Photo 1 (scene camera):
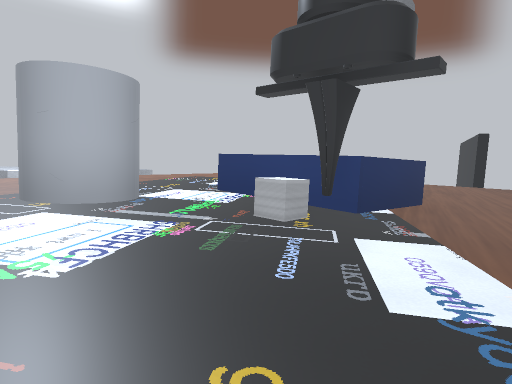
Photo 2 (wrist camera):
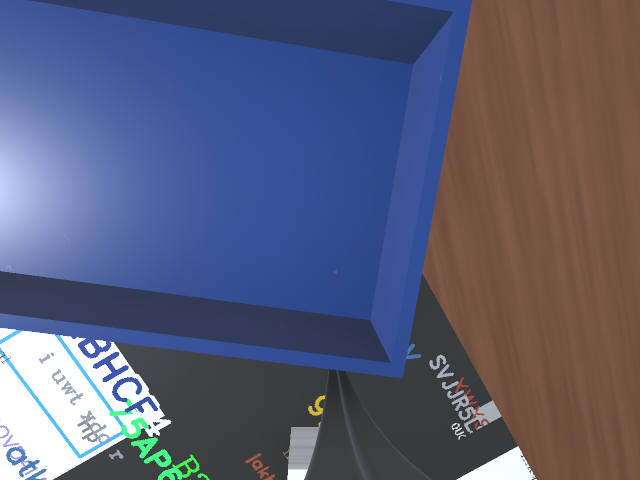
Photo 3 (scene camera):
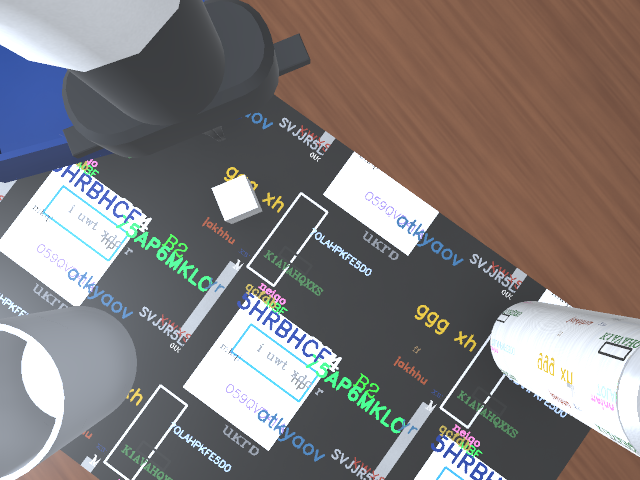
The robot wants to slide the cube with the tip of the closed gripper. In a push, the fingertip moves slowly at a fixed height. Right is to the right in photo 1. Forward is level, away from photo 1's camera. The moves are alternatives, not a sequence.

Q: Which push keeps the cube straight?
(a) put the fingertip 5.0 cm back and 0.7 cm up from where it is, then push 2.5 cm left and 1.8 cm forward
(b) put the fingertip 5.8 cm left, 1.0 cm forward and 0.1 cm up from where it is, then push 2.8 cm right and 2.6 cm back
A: (a)

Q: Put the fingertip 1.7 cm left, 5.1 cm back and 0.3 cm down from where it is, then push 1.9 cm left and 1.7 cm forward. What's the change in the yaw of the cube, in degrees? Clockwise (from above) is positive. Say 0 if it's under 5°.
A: 31

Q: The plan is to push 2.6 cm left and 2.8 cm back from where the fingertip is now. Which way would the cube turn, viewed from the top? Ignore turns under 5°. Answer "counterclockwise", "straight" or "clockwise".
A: clockwise

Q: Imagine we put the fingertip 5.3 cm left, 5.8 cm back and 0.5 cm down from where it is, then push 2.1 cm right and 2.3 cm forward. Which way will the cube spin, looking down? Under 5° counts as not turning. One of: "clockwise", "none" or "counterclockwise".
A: counterclockwise

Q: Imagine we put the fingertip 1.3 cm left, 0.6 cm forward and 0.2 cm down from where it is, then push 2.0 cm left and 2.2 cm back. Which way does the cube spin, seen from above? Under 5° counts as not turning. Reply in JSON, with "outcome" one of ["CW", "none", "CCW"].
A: {"outcome": "CCW"}

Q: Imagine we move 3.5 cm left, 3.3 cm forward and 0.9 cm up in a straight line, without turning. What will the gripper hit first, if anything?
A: Nothing

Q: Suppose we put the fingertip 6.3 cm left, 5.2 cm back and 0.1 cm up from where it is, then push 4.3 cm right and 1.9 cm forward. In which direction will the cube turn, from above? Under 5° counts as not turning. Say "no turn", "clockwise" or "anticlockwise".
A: anticlockwise

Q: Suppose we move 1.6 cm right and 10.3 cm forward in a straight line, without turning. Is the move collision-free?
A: No

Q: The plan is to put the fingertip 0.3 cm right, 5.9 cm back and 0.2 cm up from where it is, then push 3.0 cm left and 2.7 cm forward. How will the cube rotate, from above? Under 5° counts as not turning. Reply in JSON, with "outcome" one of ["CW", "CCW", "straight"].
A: {"outcome": "straight"}

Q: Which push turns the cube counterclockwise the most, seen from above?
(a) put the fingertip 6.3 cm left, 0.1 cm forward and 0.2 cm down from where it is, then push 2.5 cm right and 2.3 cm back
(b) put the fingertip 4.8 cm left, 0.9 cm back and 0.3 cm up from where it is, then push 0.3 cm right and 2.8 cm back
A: (b)
